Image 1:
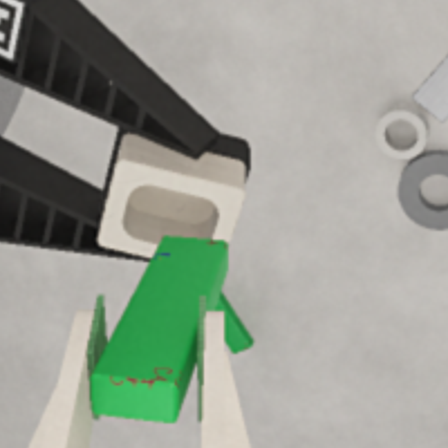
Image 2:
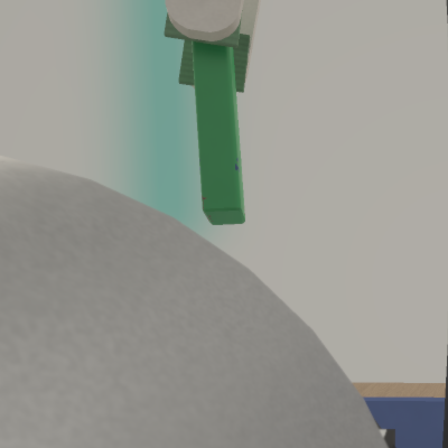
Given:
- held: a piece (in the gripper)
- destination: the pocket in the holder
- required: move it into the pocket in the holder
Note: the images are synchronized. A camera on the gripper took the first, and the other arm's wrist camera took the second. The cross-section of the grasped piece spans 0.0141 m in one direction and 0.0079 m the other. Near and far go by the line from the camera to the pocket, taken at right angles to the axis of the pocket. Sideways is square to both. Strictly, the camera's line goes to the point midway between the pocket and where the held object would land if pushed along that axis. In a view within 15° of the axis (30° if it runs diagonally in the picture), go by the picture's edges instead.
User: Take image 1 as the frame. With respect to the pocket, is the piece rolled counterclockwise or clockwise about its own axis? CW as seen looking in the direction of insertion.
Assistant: Counterclockwise
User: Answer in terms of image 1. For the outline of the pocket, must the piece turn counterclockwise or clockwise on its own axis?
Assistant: Clockwise
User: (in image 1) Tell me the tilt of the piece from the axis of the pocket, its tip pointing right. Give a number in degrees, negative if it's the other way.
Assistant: 9
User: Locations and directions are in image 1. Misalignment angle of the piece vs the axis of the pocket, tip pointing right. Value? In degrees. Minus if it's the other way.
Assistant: 9
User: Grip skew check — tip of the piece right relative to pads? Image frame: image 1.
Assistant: Yes
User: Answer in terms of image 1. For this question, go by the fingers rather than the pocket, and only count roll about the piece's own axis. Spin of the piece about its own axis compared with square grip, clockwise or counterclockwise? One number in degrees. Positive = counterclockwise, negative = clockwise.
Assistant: -1
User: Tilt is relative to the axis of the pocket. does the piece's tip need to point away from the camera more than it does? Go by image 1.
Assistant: no
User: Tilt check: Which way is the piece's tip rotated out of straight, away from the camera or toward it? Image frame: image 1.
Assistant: The tip is rotated 8° away from the camera.
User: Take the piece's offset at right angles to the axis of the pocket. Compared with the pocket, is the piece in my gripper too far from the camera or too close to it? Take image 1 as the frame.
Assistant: It's too close to the camera.
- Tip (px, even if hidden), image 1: (195, 254)
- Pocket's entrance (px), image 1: (170, 219)
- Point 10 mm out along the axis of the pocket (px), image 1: (168, 242)
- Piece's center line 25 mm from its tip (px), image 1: (171, 309)
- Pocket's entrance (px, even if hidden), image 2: (248, 331)
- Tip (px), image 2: (225, 218)
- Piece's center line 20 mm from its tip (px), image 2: (219, 132)
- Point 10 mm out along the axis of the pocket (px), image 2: (253, 284)
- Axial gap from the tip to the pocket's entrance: 27 mm
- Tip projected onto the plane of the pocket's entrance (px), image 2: (211, 335)
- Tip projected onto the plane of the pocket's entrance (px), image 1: (198, 190)
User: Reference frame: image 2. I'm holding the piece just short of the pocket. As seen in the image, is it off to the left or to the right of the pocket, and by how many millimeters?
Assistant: To the left, 7 mm
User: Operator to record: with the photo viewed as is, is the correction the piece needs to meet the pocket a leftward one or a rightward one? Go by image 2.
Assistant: Rightward
